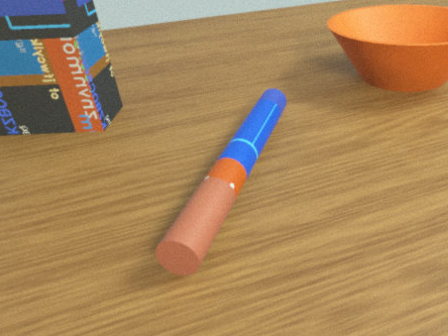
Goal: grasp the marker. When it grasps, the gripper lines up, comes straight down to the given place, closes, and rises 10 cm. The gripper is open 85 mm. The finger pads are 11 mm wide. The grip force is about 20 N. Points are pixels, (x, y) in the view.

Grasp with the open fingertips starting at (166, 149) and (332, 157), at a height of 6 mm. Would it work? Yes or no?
Yes
